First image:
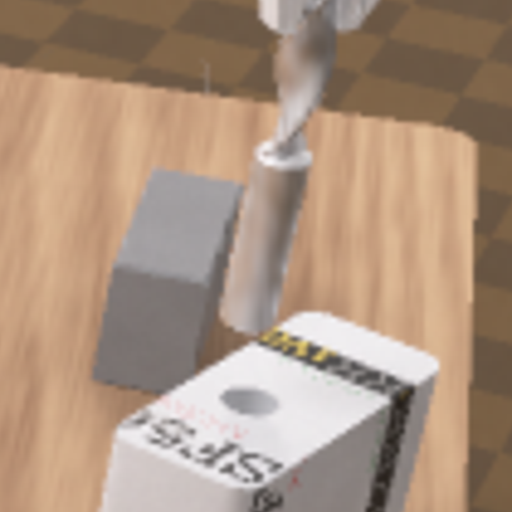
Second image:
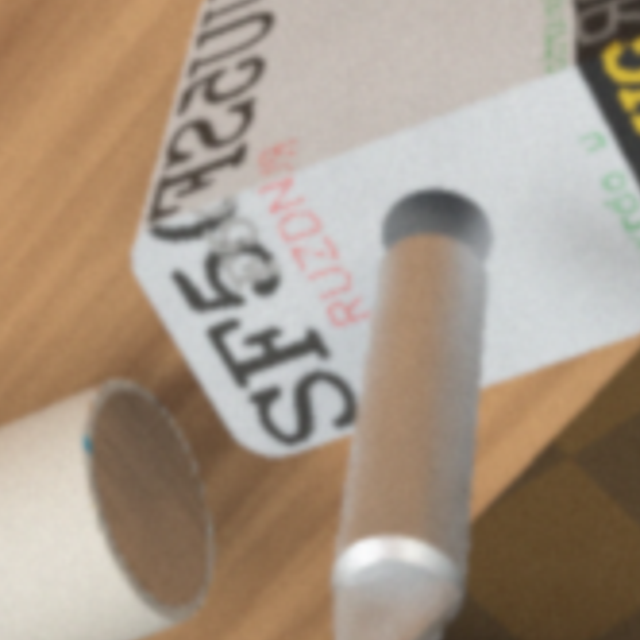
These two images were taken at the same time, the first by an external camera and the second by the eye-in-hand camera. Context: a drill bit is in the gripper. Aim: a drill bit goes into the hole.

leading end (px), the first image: (246, 321)
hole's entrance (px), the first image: (249, 401)
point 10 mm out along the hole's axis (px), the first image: (261, 348)
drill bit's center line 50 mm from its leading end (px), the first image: (306, 51)
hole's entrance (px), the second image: (437, 236)
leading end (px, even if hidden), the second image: (433, 271)
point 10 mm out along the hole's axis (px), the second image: (431, 310)
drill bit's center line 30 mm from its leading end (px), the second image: (399, 569)
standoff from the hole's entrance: 12.2 mm
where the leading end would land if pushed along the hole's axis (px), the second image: (439, 182)
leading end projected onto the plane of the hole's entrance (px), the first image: (233, 385)
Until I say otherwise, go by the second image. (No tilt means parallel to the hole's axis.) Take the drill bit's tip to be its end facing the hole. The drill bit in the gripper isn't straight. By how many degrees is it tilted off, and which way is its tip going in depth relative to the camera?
3°, tip toward the camera
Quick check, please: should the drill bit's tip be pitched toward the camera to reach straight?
No
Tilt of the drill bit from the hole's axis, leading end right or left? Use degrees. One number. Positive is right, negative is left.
2
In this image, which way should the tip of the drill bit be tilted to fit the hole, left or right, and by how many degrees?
Left, 2 degrees
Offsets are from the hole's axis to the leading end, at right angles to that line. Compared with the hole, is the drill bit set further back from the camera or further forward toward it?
Further forward
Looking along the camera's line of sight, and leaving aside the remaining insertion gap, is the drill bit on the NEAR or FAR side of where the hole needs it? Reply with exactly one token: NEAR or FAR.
NEAR
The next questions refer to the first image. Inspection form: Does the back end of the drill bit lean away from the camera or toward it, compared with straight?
The back end leans 4° toward the camera.
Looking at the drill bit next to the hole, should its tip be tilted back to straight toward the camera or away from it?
Its tip should be tilted back toward the camera.
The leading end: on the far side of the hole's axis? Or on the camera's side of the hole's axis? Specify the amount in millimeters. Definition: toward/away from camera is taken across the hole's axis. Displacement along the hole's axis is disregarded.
far side, 4.5 mm
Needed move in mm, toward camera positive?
4.5 mm
